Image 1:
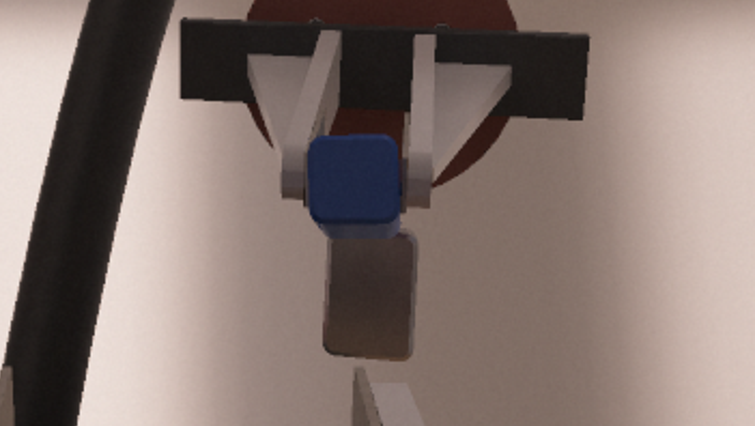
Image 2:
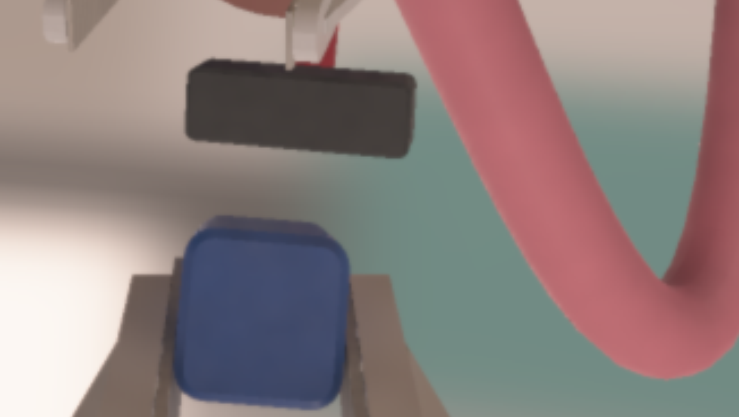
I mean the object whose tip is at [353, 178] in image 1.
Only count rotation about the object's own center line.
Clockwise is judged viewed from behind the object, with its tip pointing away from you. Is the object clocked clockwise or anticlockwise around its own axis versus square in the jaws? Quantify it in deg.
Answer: 4.6 degrees clockwise
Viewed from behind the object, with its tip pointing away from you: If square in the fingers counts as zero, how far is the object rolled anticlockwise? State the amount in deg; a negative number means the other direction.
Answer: -4.6
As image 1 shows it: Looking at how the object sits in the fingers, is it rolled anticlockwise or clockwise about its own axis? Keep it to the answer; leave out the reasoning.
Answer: anticlockwise
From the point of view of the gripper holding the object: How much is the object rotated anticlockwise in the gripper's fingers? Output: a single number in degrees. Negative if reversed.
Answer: -4.6
